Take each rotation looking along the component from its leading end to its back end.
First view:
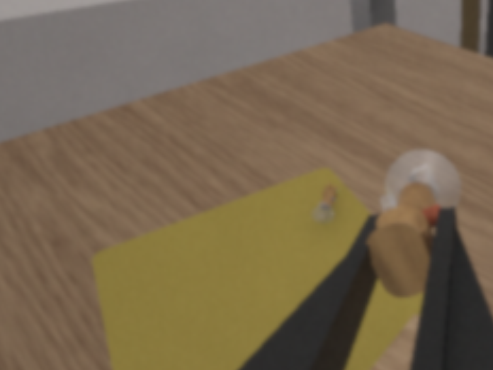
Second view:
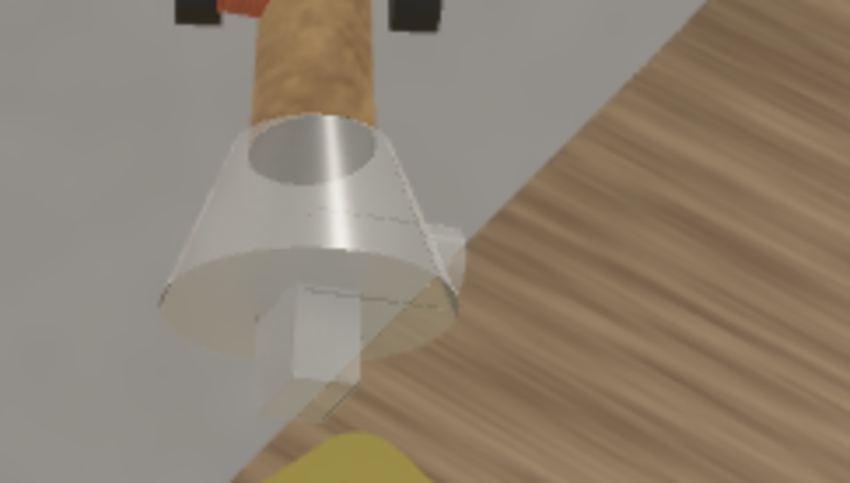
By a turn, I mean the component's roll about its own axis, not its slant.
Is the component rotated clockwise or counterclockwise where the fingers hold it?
Clockwise
